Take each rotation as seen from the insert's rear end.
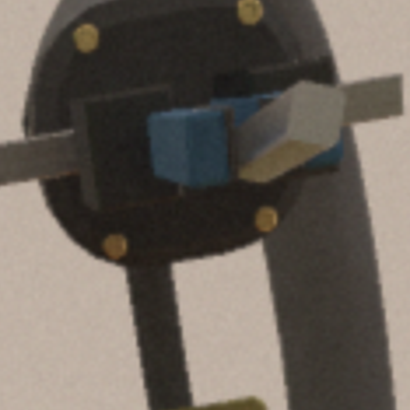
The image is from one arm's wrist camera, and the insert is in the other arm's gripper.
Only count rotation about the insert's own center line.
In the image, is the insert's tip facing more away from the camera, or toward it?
Toward

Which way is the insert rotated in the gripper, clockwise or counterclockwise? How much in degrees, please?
Counterclockwise, 18 degrees
